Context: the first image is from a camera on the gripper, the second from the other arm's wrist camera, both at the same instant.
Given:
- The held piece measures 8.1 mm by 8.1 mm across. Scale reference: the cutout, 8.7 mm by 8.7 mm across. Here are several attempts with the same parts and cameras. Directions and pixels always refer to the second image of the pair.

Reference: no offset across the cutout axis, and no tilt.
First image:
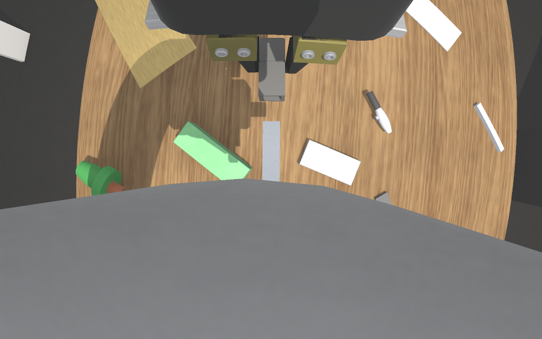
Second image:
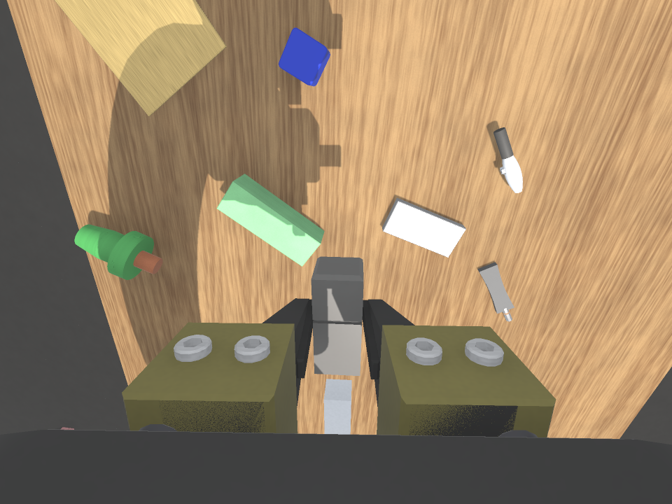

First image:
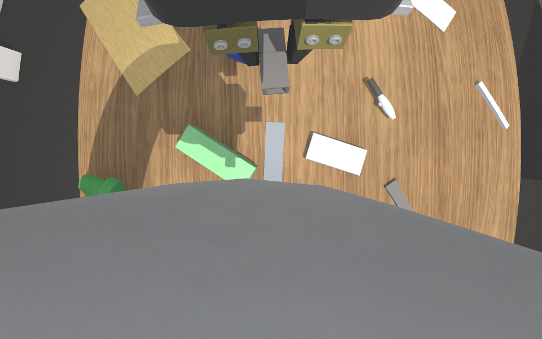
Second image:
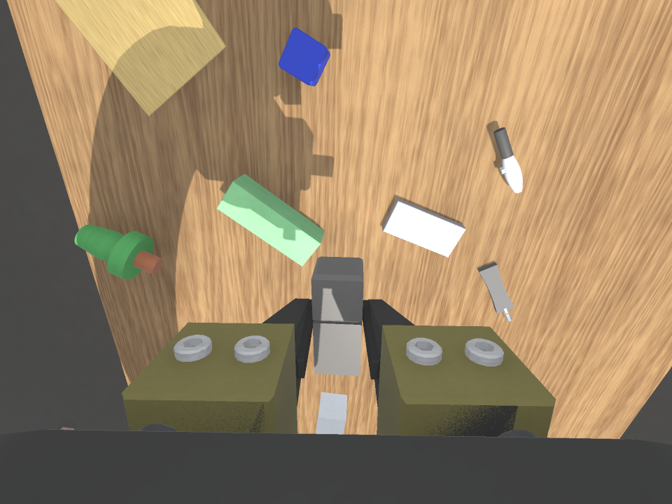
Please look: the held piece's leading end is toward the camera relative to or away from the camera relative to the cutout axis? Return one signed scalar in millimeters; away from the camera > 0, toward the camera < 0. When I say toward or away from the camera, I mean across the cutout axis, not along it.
-3

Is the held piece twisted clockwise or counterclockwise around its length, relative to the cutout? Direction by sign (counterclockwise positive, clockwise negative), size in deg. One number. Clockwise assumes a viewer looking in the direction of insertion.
-1

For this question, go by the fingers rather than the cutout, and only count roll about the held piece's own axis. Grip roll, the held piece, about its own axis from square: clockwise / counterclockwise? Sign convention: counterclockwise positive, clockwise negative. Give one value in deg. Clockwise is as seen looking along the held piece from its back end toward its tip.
0

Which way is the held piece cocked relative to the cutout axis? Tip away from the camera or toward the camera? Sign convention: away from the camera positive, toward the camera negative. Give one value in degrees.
-10

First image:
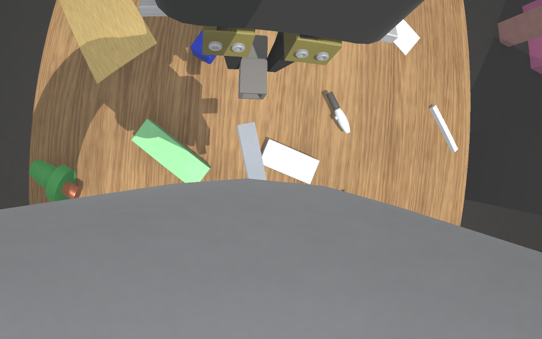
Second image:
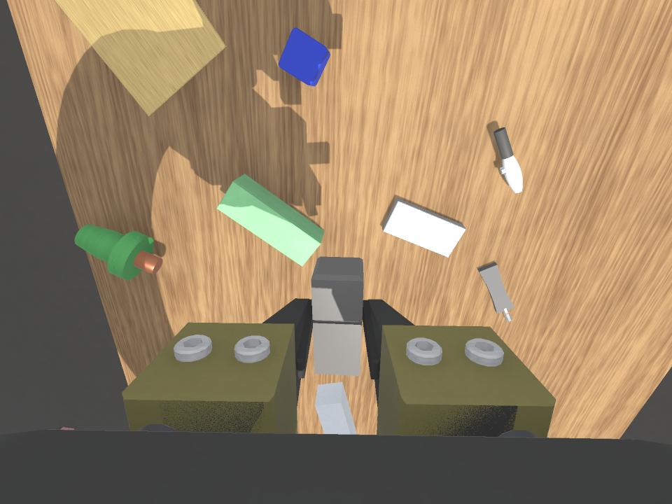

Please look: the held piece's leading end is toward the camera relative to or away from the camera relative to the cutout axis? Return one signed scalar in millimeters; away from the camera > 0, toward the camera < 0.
0

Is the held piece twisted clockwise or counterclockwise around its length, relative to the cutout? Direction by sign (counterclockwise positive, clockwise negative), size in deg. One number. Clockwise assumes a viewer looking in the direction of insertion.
0

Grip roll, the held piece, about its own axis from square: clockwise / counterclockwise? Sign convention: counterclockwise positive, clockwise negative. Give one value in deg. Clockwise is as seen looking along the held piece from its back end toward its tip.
-11

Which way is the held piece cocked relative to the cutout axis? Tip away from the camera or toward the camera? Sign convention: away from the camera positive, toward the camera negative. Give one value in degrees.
1

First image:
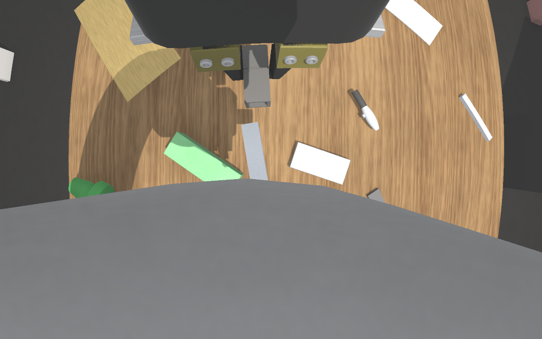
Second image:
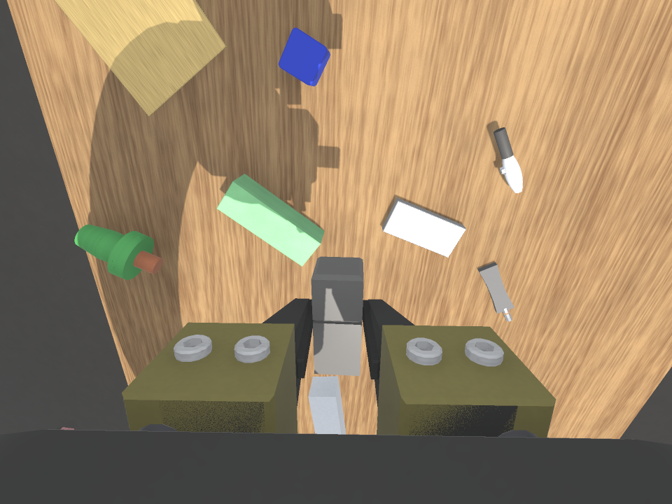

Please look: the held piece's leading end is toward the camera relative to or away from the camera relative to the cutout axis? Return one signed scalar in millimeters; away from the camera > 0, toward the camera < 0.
0

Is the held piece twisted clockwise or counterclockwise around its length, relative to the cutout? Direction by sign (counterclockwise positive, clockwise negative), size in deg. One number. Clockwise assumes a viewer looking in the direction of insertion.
2

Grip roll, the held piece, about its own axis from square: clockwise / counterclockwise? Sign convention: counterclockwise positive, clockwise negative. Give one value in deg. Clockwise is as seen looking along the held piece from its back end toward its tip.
0

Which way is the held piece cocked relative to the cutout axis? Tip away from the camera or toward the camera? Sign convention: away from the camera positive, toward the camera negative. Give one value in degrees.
2

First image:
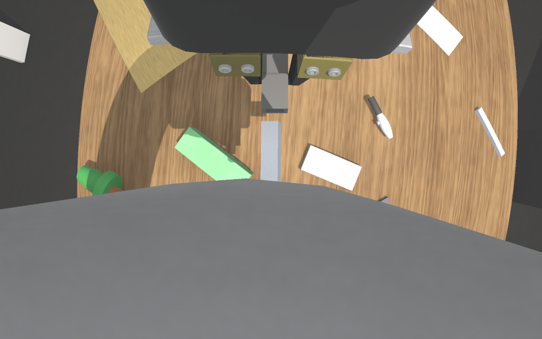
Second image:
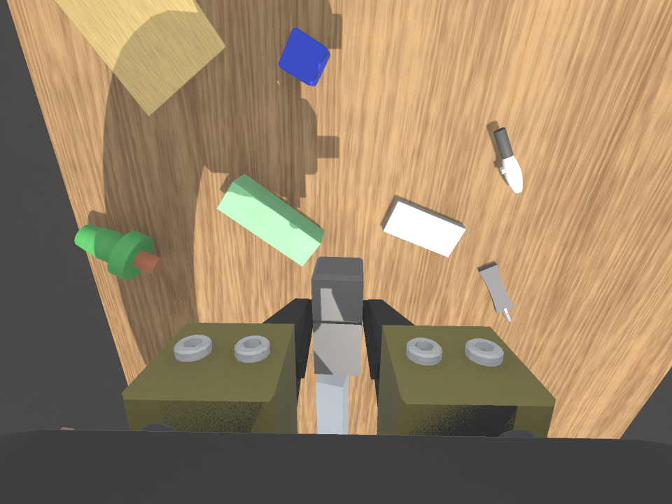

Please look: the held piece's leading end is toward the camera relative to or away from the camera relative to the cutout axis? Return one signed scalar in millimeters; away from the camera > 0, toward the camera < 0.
0

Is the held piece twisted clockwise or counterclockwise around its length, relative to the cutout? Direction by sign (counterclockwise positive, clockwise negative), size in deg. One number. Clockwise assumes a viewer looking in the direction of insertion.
11

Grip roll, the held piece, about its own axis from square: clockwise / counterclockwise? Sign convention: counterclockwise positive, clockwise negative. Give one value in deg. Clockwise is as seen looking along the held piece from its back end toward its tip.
11

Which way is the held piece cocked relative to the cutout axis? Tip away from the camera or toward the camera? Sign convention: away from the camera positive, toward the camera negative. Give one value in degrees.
0
